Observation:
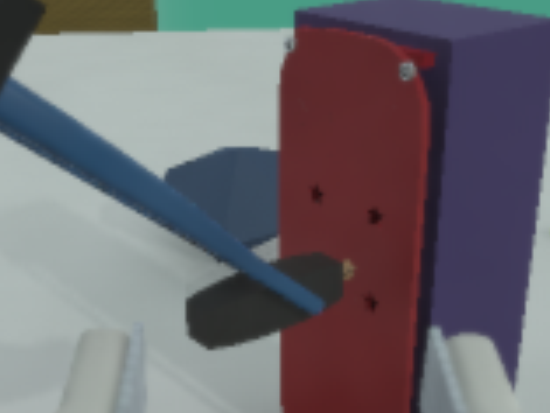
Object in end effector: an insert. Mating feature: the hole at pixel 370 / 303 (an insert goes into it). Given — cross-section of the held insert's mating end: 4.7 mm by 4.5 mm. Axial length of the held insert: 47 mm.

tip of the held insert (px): (349,268)
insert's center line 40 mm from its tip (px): (221,315)
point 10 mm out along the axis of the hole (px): (341,313)
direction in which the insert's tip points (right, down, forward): [0.81, -0.33, 0.49]
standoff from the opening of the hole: 7.8 mm
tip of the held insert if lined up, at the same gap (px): (348,311)
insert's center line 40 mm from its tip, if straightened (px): (221,310)
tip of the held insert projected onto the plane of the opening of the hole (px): (372,260)
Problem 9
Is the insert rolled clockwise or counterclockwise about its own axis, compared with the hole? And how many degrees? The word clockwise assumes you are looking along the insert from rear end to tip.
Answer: Unclear from this view: somewhere between 11 deg clockwise and 60 deg counterclockwise. A closer look or another angle would help.
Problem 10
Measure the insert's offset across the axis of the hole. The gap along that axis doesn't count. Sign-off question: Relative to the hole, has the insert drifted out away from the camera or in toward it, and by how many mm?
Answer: In toward the camera, 6.2 mm
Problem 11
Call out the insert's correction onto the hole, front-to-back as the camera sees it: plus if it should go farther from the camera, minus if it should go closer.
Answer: +6.2 mm
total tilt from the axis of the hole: 2 deg
